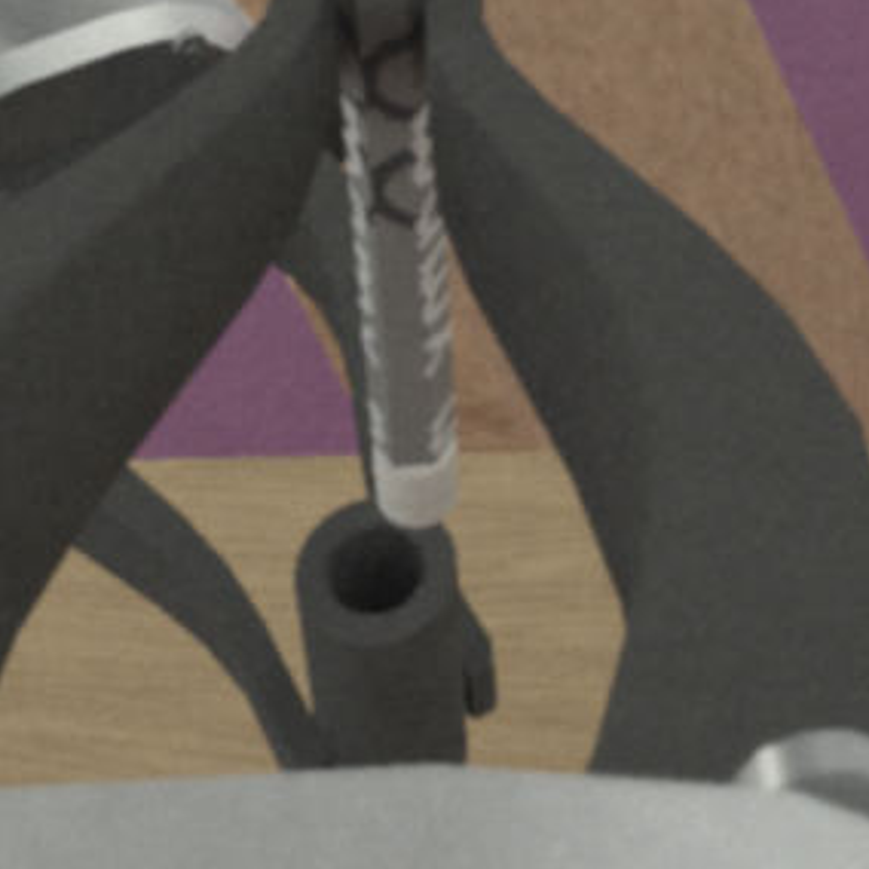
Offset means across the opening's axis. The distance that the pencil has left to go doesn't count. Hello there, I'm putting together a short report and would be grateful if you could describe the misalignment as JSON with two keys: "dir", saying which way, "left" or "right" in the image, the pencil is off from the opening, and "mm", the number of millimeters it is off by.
{"dir": "right", "mm": 5}

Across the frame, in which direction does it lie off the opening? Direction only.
right

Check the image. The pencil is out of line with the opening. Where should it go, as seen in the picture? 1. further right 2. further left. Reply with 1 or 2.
2
